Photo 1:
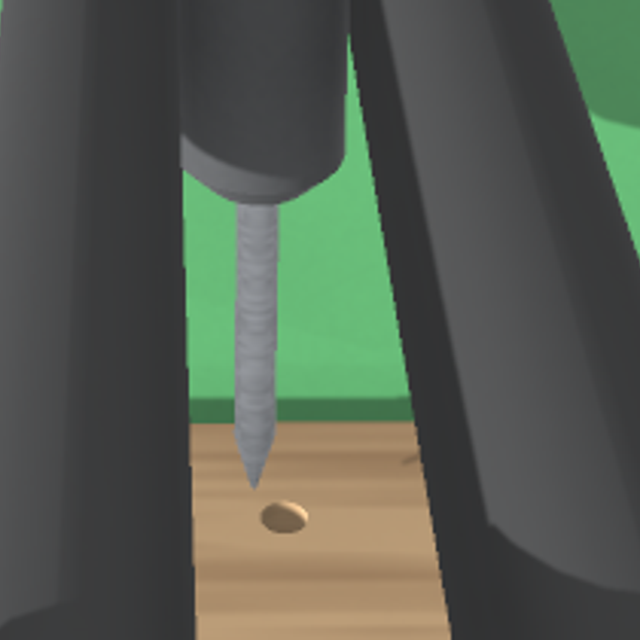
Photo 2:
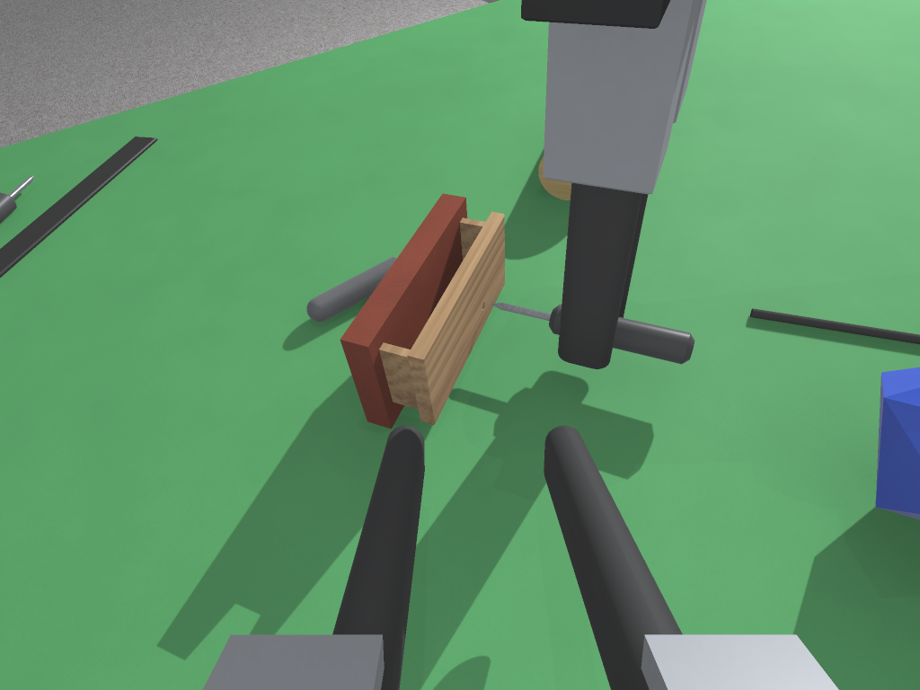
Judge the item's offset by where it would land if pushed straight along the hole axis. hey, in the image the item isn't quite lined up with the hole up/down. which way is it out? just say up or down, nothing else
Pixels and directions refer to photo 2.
up
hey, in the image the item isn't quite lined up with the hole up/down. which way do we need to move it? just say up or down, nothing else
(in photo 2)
down
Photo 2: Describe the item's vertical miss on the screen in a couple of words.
Too far up
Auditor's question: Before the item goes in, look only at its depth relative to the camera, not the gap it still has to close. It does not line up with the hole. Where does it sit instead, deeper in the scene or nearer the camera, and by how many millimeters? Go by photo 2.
Deeper in the scene, 1 mm
